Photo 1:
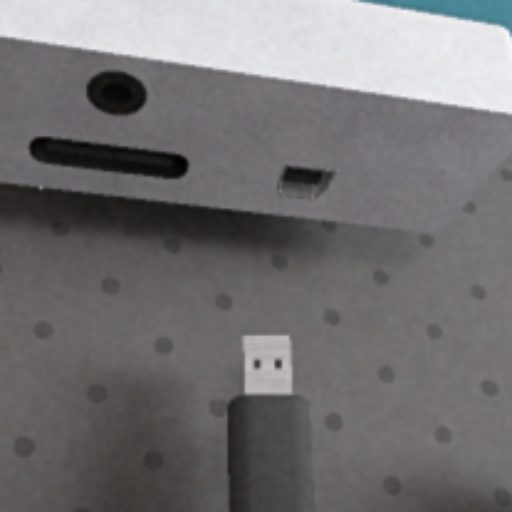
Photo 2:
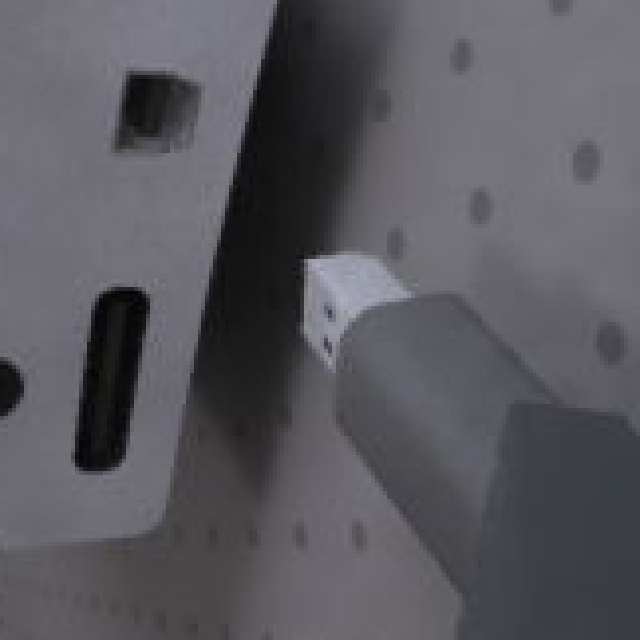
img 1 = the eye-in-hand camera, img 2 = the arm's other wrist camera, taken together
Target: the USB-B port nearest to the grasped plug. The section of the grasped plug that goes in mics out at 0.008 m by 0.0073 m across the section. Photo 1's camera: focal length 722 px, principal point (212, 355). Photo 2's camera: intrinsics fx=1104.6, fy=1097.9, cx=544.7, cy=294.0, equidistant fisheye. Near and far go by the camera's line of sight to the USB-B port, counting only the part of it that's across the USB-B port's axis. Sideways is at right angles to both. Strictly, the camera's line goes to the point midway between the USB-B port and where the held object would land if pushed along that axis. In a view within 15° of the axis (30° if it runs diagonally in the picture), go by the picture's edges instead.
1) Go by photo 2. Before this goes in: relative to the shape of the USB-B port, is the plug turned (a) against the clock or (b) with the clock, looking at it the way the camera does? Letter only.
a
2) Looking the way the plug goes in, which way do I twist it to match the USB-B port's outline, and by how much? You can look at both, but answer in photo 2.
Clockwise, 11°
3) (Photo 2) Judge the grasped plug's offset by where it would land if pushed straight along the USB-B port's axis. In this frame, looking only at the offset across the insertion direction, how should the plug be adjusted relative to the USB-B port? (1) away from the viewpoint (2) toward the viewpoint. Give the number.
2
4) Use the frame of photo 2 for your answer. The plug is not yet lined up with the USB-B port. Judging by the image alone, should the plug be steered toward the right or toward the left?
Toward the left
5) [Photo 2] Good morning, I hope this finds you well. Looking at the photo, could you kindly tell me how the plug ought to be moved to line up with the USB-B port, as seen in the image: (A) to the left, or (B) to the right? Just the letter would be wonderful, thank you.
A
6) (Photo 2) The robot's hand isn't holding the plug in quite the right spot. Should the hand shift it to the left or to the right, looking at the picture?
It should shift it to the left.
